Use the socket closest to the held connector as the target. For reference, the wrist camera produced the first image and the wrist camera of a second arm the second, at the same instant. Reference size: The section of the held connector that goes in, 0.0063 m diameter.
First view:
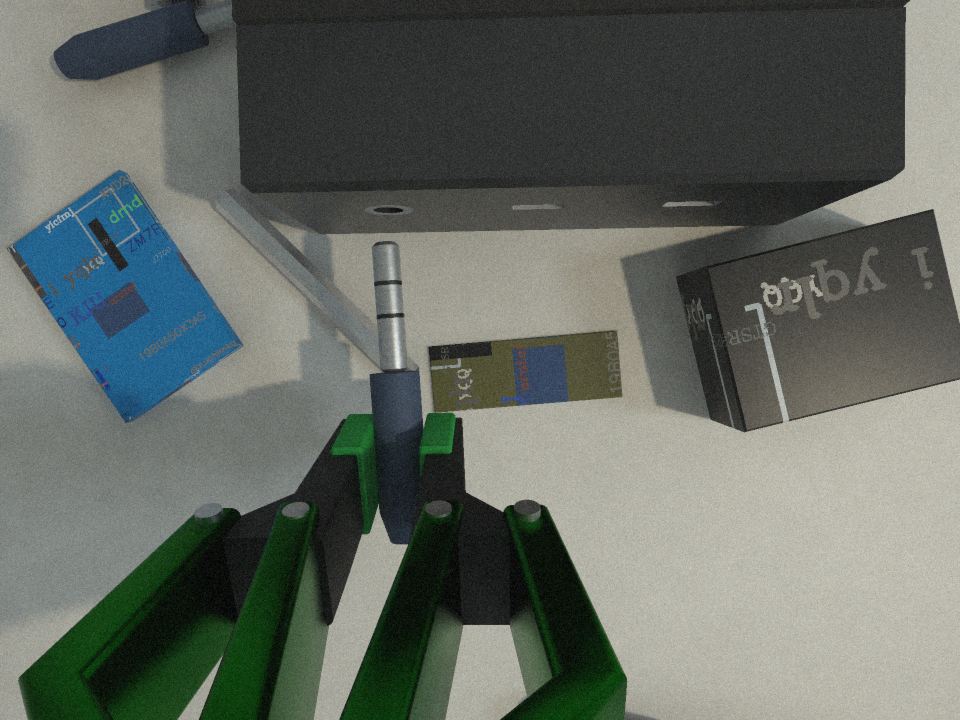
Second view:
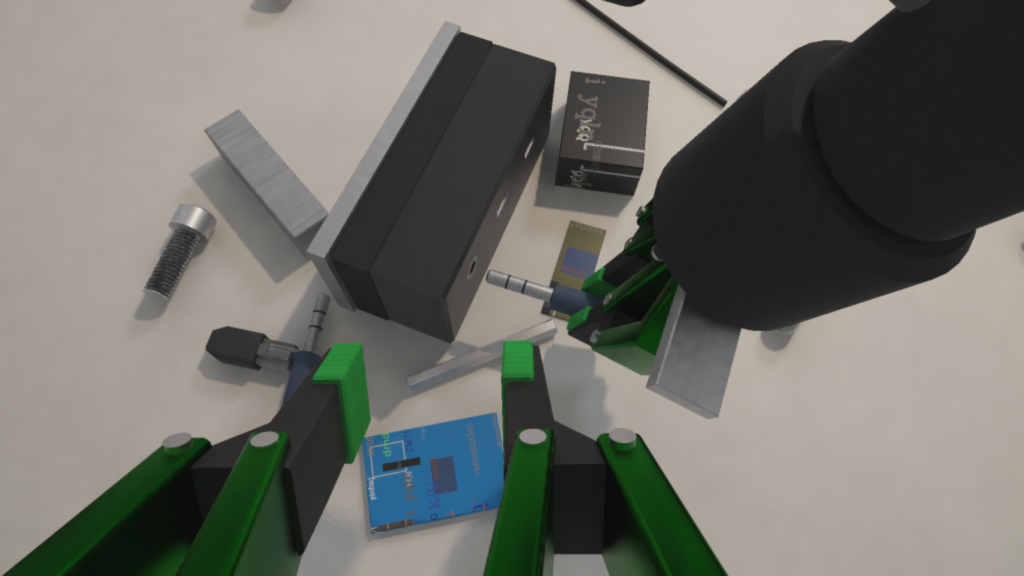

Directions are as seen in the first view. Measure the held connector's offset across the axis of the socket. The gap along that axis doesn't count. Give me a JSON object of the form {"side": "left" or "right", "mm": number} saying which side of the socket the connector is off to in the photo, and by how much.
{"side": "left", "mm": 1}
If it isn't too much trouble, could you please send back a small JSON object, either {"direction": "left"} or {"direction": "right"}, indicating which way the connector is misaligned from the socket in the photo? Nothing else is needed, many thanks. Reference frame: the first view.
{"direction": "left"}
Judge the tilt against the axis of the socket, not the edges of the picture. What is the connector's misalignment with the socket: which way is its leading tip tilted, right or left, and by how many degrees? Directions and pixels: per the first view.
Left, 3 degrees
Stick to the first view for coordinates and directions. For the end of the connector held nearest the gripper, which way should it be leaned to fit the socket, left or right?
left
